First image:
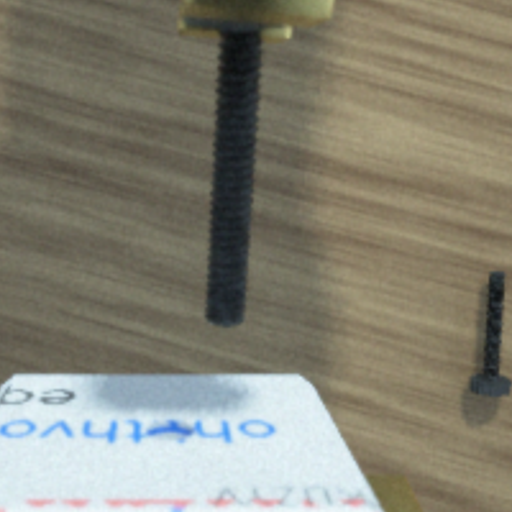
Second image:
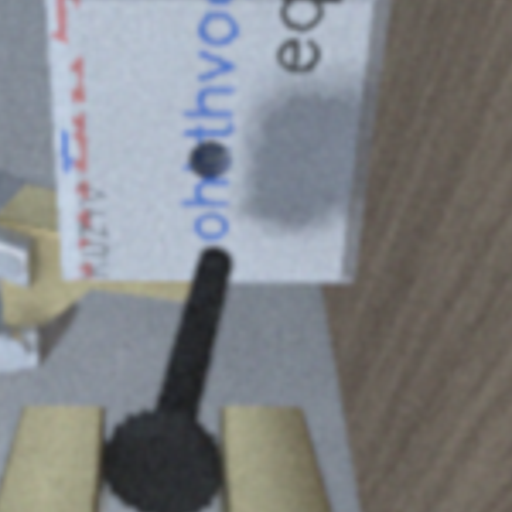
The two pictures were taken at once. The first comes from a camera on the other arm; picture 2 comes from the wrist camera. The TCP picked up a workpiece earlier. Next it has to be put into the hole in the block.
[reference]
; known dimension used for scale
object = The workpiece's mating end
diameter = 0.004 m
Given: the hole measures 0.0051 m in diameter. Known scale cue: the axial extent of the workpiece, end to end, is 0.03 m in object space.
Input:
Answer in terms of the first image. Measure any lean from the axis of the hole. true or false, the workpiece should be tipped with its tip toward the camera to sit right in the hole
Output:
true
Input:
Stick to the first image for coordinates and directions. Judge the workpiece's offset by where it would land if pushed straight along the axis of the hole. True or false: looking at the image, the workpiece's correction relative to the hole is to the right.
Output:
False
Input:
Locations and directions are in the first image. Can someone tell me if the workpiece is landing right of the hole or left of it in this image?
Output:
It's landing right of it.
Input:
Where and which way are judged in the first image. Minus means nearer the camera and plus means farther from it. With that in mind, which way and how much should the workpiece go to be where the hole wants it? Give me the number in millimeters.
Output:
-0.6 mm
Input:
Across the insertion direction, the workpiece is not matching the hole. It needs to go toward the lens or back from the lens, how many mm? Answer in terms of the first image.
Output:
Toward the lens, 0.6 mm.
